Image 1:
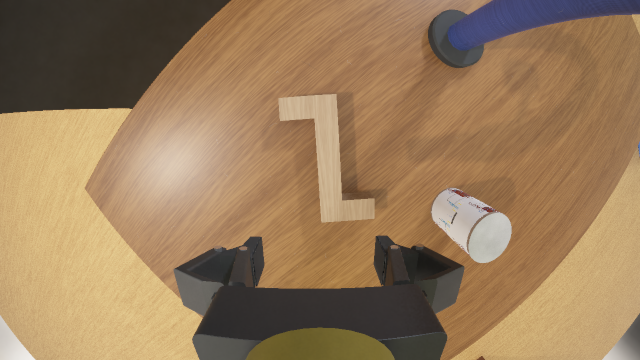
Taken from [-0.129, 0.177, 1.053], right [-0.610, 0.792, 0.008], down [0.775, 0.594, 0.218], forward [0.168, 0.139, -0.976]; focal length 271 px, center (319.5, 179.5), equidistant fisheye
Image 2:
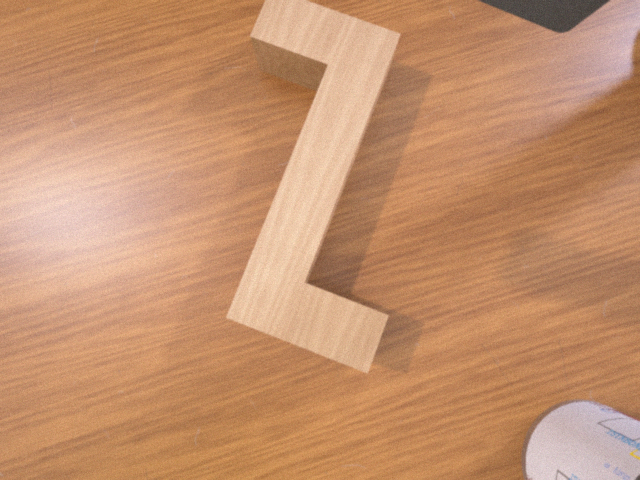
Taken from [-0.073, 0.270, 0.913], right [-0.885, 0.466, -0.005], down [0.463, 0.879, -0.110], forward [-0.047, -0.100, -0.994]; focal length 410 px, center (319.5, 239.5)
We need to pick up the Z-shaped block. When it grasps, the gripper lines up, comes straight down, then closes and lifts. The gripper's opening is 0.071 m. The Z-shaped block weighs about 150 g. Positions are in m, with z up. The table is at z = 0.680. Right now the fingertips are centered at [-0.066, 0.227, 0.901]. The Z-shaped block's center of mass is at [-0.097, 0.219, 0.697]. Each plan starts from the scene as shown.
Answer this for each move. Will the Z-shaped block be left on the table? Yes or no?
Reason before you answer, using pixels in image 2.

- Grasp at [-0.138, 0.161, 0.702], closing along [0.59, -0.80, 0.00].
Open fingertips: [275, 26] and [392, 79]
Their height above the table: 0.022 m
Way in: a finger hits the Z-shaped block at [263, 27].
Answer: Yes

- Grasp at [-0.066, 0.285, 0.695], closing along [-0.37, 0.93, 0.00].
Open fingertips: [272, 272] and [375, 361]
Their height above the table: 0.015 m
Way in: a finger hits the Z-shaped block at [252, 286].
Answer: Yes

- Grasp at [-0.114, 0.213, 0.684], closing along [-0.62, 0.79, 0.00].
Open fingertips: [281, 139] and [394, 188]
Their height above the table: 0.004 m
Way in: clear.
The fingers overlap it by 0.030 m from their tips.
Width at the pads: 0.029 m
Once gripped, the pads press on it head-on.
Weight: about 150 g
Center of mass: [317, 179], 0.017 m horizontally from the middle of where it's gripped
The pads can hold that.
Answer: No

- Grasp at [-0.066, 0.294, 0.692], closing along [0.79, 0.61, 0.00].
Open fingertips: [302, 395] and [357, 270]
Their height above the table: 0.012 m
Way in: clear.
The fingers overlap it by 0.022 m from their tips.
Width at the pads: 0.029 m
Once gripped, the pads press on it head-on.
Weight: about 150 g
Center of mass: [317, 179], 0.078 m horizontally from the middle of where it's gripped
The pads can hold that.
Answer: No

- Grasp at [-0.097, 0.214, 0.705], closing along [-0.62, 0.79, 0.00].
Open fingertips: [250, 140] and [374, 194]
Their height above the table: 0.025 m
Way in: clear.
The fingers overlap it by 0.009 m from their tips.
Width at the pads: 0.029 m
Once gripped, the pads press on it head-on.
Weight: about 150 g
Center of mass: [317, 179], 0.003 m horizontally from the middle of where it's gripped
The pads can hold that.
Answer: No

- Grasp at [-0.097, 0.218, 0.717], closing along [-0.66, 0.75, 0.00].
Open fingertips: [248, 143] and [384, 193]
Their height above the table: 0.037 m
Way in: clear.
Between the pads: nothing. They close 0.003 m short of it.
Answer: Yes
